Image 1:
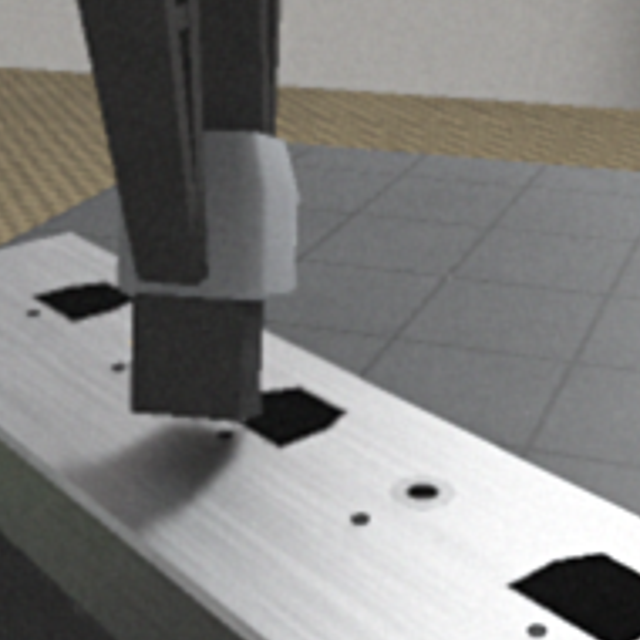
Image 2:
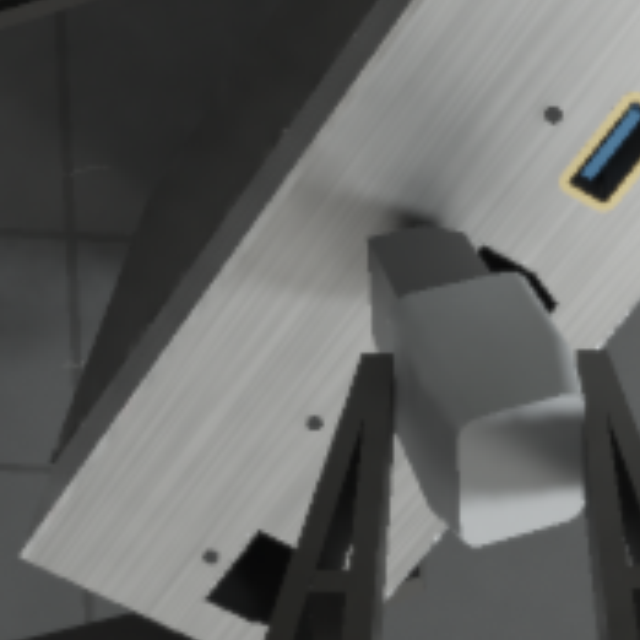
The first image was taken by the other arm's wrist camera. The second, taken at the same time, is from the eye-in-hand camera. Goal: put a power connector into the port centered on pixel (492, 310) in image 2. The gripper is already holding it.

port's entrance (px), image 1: [285, 413]
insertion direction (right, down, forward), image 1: [0.02, 0.91, 0.42]
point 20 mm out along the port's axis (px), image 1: [277, 258]
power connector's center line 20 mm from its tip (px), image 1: [208, 240]
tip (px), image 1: [202, 412]
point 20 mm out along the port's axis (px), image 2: [495, 435]
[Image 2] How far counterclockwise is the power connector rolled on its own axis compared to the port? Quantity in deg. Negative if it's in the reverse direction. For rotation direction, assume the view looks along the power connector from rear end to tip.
34
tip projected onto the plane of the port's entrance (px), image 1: [205, 437]
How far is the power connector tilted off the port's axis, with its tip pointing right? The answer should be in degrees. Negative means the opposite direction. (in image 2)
-19
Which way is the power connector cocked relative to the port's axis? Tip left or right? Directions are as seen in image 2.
left
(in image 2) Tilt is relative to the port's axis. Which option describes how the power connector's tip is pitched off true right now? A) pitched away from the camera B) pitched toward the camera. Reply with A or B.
A
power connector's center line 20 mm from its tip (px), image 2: [478, 389]
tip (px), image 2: [417, 277]
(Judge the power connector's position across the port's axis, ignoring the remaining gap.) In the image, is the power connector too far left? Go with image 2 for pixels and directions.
Yes
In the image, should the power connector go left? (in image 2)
No
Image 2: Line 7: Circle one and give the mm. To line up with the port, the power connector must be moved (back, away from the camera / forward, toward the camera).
Back, away from the camera, 6.8 mm
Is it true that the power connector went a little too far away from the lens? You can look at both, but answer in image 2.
No
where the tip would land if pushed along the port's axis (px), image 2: [418, 259]
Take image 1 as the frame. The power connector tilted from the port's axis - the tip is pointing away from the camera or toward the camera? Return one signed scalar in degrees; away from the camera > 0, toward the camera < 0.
-19
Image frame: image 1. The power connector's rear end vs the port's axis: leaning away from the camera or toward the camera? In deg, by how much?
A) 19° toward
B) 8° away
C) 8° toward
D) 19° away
D
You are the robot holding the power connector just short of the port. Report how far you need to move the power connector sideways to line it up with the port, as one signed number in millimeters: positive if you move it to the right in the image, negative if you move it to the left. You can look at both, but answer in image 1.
+9.7 mm
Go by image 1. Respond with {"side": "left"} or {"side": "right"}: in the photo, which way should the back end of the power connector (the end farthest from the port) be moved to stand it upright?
{"side": "left"}
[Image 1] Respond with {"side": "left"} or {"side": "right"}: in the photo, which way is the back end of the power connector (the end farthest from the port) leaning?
{"side": "right"}
